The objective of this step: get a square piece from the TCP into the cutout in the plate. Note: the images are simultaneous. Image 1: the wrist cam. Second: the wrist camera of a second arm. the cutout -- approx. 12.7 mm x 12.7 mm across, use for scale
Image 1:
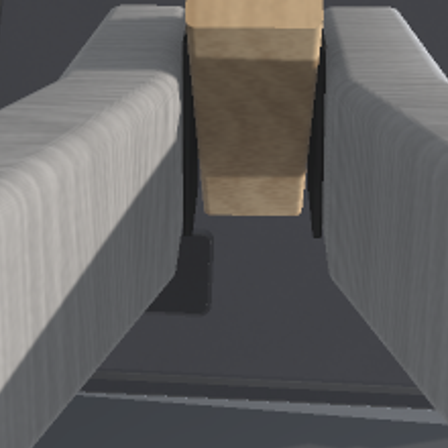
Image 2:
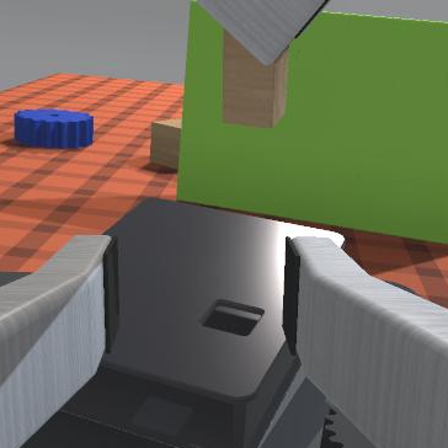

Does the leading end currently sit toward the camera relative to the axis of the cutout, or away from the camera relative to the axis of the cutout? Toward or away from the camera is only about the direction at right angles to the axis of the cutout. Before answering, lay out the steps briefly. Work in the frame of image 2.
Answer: Image 2: leading end at [254, 116], cutout at [232, 316]
Image 1: leading end at [253, 169], cutout at [167, 270]
Let g be the gap along the axis, d the offset away from image 2's camera, and s the offset to the right in image 2
s ≈ 3.0 mm
In image 2 it looks 46.6 mm out along the axis: 0.84 g + 0.55 d - 0.01 s = 46.6
In image 1 it looks 10.6 mm across the axis (right is positive): 0.96 d + 0.27 s = 10.6
Solving: g = 48.8 mm, d = 10.2 mm
Answer: Away
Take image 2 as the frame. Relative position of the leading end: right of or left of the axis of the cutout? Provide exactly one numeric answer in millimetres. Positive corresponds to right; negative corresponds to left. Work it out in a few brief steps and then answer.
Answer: Leading end at [254, 116], cutout at [232, 316]
Gap along the axis ≈ 49.0 mm
Pushed straight in, it lands at [244, 296]
Its miss has a component of 11.4 px right
Scale that way ≈ 3.85 px/mm
Offset = 11.4 / 3.85 = 3.0 mm
Answer: 3.0
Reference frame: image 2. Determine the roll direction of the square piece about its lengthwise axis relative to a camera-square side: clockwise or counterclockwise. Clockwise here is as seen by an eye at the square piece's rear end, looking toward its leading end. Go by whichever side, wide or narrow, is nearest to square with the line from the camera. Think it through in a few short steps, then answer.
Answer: Across its leading end, its midline runs from [230, 113] to [278, 120]
Square to the camera, that would run from [228, 116] to [280, 117]
So it's rolled about 18° clockwise
Answer: Clockwise
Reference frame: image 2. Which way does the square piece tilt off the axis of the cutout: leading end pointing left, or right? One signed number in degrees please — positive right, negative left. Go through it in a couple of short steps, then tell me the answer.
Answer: Leading end at [254, 116]
10 mm back along its center line: [255, 73]
If it were straight, that would be at [256, 73]
The difference has a component of 0.9 px left
At about 4.47 px/mm, that's 0.9 / 4.47 = 0.2 mm
Its rear end leans asin(0.2 / 10) = 1° that way, so its leading end points right
Answer: 1
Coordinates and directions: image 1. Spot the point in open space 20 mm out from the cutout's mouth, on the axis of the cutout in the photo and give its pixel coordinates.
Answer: [167, 234]
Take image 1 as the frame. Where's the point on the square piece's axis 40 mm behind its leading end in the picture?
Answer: [254, 34]
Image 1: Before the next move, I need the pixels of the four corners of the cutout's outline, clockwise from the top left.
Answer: [129, 228], [210, 233], [206, 313], [123, 309]
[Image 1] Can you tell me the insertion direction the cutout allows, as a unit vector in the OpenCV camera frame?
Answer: [-0.03, 0.35, 0.94]
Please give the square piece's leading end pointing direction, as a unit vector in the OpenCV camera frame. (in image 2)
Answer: [0.02, 0.83, 0.56]
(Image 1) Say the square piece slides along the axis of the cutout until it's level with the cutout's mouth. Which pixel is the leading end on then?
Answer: [236, 270]
